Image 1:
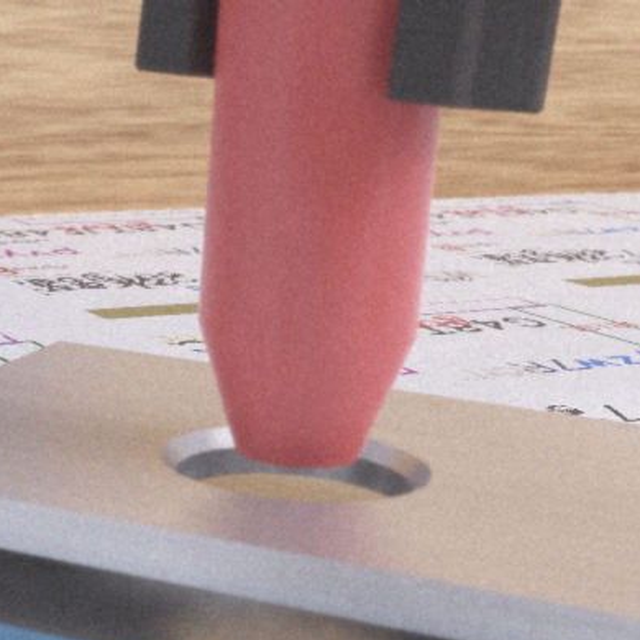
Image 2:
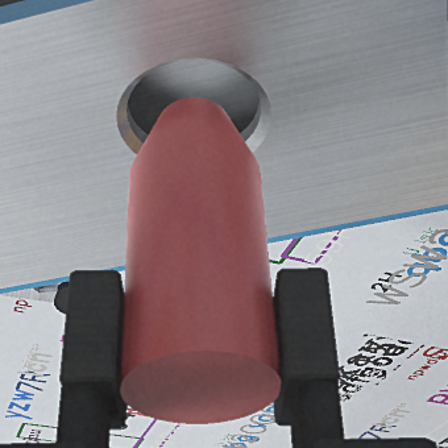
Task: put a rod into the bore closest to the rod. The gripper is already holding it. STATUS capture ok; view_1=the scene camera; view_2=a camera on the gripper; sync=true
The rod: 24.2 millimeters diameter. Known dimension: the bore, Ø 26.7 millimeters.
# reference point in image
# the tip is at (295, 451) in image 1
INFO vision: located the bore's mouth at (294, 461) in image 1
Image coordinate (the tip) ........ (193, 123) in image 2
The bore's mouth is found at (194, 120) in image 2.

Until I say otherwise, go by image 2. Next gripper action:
It's lined up and straight, so guide it straight in.
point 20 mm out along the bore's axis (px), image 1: (309, 288)
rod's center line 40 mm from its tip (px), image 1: (326, 94)
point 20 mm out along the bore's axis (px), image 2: (196, 196)
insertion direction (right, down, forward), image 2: [-0.03, -0.79, 0.62]
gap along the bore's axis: 1.2 mm
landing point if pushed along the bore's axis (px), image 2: (193, 119)
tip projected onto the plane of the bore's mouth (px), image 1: (294, 462)
